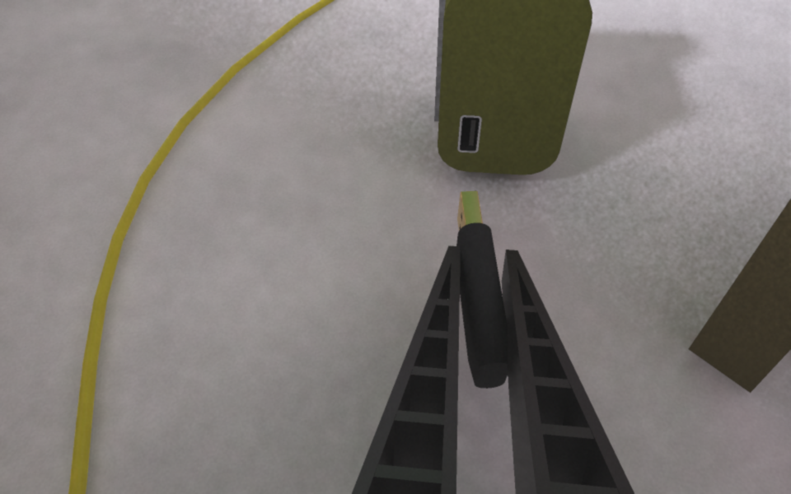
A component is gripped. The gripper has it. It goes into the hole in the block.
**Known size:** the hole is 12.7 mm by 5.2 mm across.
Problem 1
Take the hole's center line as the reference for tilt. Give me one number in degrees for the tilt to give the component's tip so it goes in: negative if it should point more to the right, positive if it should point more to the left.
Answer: -8°
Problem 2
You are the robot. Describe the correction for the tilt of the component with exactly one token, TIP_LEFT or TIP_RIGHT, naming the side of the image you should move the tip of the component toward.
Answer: TIP_RIGHT
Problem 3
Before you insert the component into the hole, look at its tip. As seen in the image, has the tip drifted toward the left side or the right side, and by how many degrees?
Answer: The left side, 8 degrees
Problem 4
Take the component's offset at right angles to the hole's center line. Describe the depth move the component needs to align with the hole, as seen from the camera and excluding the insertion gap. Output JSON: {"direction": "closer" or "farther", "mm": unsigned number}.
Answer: {"direction": "farther", "mm": 3.5}
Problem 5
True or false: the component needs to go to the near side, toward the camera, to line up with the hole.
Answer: False
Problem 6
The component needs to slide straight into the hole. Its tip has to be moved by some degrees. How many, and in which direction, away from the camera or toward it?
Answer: 8 degrees, away from the camera.
